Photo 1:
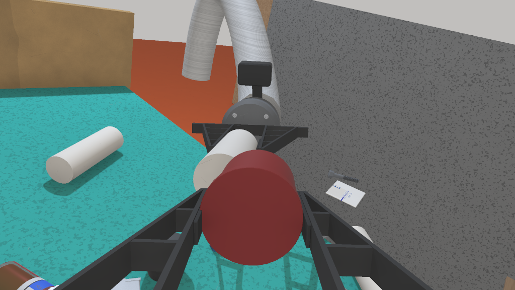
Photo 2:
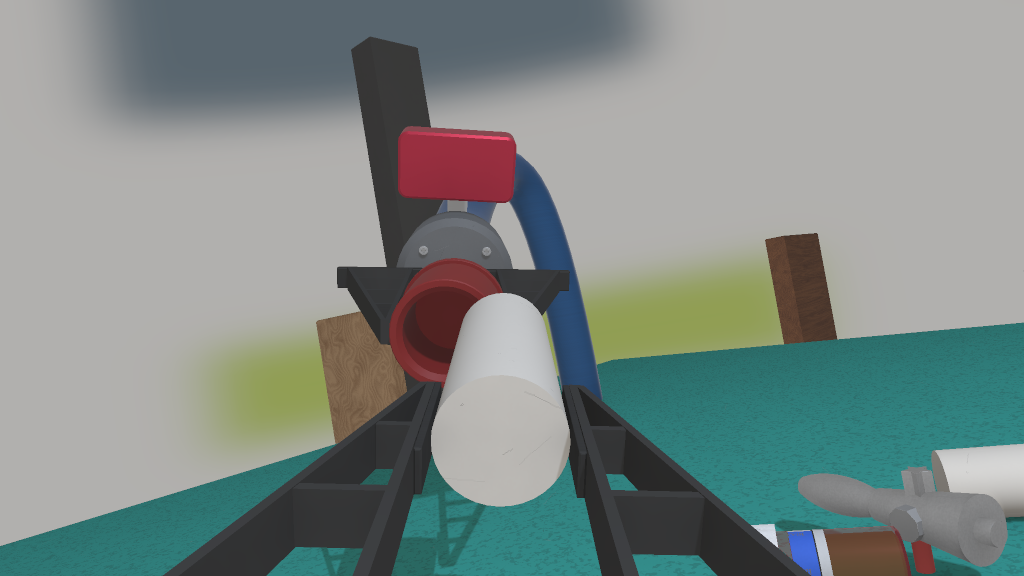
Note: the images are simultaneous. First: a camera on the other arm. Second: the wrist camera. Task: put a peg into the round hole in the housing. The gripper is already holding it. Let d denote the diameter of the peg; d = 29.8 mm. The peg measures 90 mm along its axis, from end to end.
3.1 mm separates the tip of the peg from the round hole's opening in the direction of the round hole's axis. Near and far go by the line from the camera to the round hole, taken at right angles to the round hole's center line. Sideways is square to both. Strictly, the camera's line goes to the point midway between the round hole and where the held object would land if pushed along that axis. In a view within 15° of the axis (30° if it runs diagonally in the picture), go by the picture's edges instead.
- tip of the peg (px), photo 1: (220, 180)
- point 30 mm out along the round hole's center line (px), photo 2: (436, 359)
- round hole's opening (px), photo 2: (445, 334)
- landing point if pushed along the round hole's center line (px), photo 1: (219, 182)
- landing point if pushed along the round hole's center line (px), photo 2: (503, 333)

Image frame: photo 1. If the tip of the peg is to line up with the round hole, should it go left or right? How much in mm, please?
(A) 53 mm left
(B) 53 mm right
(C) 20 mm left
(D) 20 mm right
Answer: D
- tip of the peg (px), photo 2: (503, 335)
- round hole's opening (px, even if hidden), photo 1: (257, 186)
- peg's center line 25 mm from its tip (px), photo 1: (227, 168)
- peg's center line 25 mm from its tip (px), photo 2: (502, 355)
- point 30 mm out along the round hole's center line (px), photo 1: (260, 170)

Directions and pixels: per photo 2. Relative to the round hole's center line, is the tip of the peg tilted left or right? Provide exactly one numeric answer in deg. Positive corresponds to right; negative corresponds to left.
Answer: 0.0
